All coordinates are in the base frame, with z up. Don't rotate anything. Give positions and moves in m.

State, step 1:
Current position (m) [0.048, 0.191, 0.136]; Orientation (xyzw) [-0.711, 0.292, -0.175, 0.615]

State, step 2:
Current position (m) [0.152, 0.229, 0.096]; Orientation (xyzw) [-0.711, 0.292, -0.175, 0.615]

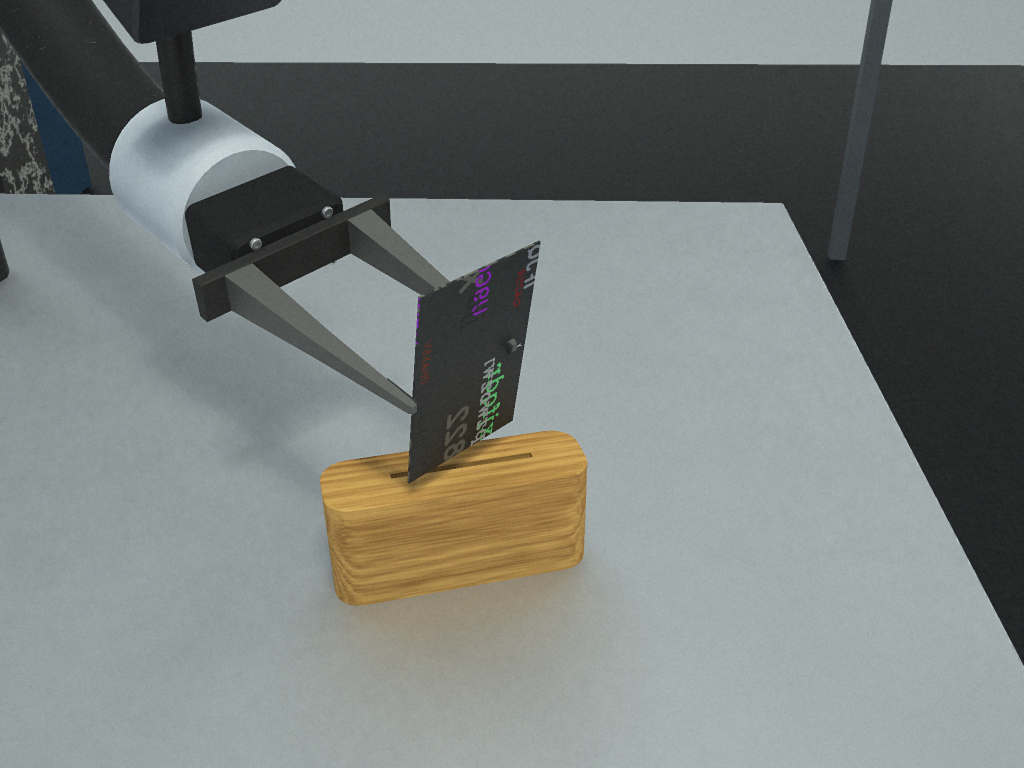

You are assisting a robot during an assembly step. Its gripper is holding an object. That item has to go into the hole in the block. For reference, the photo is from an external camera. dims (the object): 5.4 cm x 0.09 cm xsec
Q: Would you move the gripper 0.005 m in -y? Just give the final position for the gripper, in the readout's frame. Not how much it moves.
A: [0.152, 0.224, 0.096]
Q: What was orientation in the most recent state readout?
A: [-0.711, 0.292, -0.175, 0.615]
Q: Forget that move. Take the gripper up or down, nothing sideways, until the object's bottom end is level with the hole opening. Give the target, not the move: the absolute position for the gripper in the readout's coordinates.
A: [0.152, 0.229, 0.088]
